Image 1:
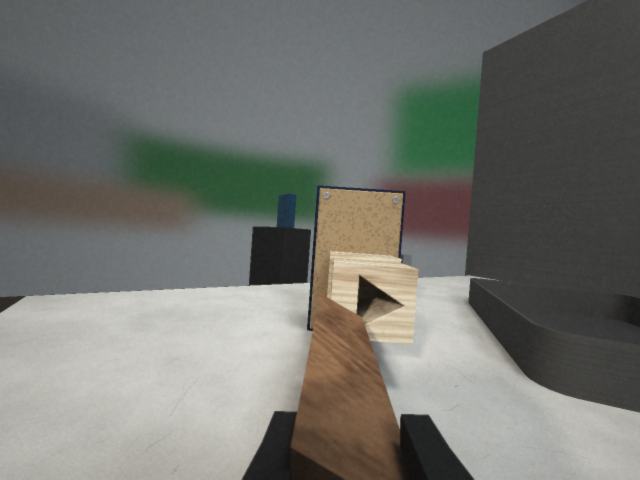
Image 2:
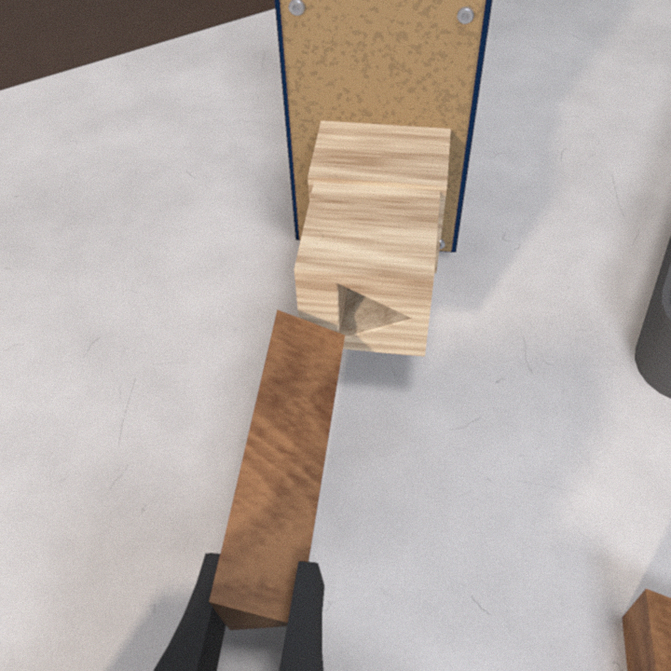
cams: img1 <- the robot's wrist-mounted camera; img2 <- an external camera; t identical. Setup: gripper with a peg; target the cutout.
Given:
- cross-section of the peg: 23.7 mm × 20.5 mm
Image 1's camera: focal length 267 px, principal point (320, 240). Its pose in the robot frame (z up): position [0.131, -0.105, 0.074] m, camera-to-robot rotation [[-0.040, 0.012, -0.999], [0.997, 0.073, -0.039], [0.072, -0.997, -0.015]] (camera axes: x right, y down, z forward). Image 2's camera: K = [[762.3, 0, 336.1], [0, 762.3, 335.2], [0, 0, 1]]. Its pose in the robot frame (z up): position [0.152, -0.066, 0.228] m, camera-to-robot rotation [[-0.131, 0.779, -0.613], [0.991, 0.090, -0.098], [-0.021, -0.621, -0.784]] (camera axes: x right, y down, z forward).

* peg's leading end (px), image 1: (334, 317)
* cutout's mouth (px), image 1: (373, 303)
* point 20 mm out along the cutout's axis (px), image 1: (380, 315)
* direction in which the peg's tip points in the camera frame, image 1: [0.05, -0.04, 1.00]
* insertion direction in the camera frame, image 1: [0.04, -0.01, 1.00]
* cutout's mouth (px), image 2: (362, 315)
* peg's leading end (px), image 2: (303, 333)
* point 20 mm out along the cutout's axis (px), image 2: (355, 365)
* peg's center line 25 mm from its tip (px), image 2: (290, 398)
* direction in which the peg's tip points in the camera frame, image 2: [0.13, -0.80, 0.59]
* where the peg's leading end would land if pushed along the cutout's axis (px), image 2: (305, 324)
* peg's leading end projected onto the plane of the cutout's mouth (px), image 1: (334, 315)

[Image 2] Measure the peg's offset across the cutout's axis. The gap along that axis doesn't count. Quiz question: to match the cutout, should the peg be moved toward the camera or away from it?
Toward it

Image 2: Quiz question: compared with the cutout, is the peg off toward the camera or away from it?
Away from it

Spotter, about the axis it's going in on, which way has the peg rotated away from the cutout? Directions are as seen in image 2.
Counterclockwise

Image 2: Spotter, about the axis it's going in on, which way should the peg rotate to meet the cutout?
Clockwise

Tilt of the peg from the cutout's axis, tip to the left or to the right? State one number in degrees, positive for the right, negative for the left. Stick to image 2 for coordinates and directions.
0

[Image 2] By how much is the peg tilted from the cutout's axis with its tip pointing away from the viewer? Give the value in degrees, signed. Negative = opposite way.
-2
